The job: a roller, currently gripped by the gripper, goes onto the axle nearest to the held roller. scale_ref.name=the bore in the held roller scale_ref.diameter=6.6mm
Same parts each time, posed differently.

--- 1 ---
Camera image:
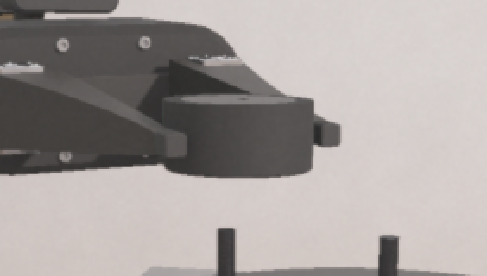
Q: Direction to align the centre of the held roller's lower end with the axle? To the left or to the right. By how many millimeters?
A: 3.6 mm left

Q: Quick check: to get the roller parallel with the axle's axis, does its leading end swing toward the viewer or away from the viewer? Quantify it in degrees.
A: 2° away

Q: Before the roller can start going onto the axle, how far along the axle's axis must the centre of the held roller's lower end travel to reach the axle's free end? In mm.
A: 19.2 mm

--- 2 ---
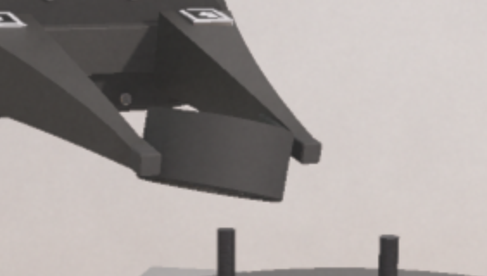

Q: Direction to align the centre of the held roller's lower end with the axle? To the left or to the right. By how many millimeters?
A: 5.6 mm right

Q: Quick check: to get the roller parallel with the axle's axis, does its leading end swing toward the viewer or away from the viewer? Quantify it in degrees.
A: 12° away

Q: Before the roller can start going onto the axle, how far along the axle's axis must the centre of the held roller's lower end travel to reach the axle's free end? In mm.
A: 12.7 mm

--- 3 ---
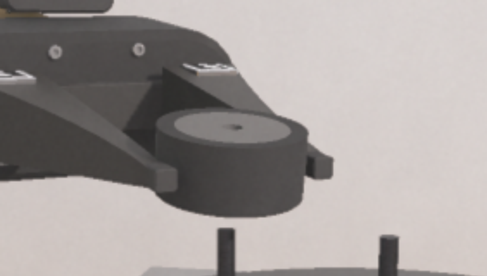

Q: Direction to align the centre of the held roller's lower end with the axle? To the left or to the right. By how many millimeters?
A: 0.5 mm left

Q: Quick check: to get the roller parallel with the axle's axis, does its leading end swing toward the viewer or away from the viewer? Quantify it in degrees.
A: 8° toward

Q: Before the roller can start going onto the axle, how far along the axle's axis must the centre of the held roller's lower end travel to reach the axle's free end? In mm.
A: 11.7 mm

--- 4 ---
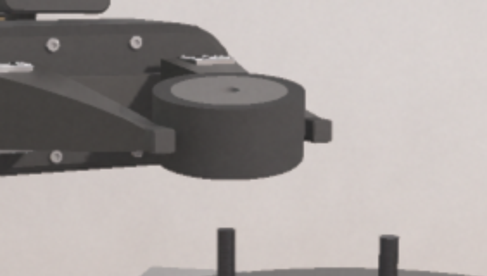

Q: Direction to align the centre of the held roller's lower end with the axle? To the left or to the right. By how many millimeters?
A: 0.6 mm left

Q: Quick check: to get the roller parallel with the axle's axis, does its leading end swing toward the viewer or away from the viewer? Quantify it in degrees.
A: 9° toward

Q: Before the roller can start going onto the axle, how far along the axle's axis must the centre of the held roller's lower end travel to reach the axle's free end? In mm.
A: 23.0 mm

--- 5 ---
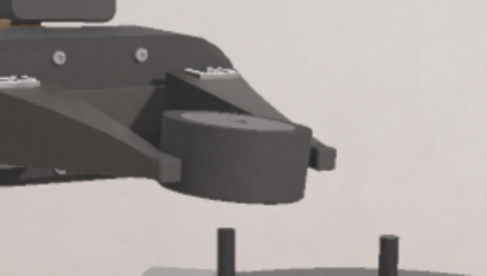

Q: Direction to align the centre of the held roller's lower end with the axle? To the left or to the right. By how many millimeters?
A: 1.2 mm left

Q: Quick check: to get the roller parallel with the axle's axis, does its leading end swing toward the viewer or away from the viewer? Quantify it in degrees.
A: 0°

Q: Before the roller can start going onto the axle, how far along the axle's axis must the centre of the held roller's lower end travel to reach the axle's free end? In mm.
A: 12.6 mm

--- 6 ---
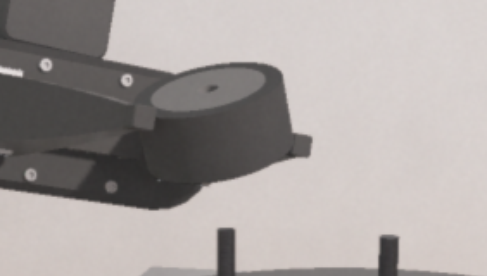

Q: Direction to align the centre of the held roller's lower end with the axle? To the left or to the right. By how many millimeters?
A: 1.7 mm right

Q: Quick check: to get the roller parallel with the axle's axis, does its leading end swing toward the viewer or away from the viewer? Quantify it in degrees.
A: 14° toward

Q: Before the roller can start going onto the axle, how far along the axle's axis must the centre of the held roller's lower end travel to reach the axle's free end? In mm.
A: 23.8 mm

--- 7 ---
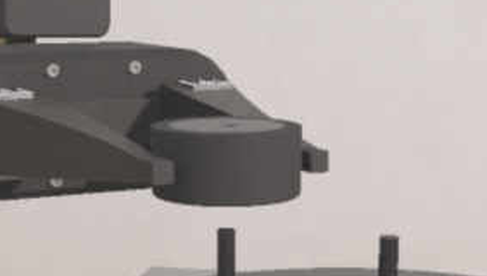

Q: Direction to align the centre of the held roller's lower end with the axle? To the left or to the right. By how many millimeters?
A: 0.0 mm

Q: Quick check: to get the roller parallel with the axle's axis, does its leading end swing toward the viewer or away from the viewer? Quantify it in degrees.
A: 0°

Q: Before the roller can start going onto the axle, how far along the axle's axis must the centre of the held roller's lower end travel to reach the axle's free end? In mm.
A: 11.3 mm

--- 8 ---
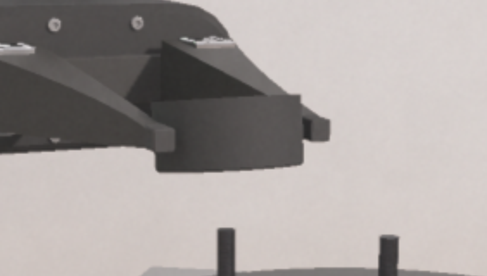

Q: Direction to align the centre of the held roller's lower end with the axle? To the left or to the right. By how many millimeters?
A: 1.0 mm left

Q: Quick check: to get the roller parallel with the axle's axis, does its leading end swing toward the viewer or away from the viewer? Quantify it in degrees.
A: 6° away

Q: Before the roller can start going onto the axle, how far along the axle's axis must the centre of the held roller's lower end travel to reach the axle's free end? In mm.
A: 19.6 mm
